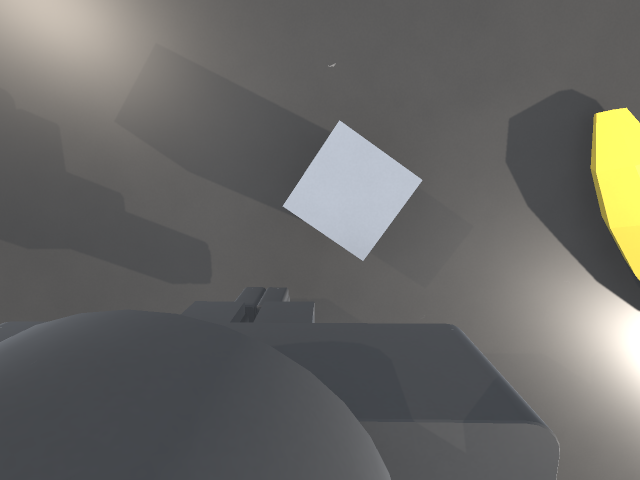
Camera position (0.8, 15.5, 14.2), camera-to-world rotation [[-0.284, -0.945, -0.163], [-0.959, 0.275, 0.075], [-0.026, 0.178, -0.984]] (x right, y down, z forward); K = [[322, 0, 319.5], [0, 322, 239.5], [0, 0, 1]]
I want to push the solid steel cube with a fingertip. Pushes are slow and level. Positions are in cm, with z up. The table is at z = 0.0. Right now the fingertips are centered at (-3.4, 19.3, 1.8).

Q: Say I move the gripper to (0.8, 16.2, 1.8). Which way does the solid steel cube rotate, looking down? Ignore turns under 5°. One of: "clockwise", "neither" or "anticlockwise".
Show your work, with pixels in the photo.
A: The push goes from (267, 308) to (311, 188).
In the photo, it goes mostly up.
The center of mass is at (348, 191).
The push's line passes left of the center of mass.
Pushing up, left of the center of mass, turns it clockwise.
Answer: clockwise
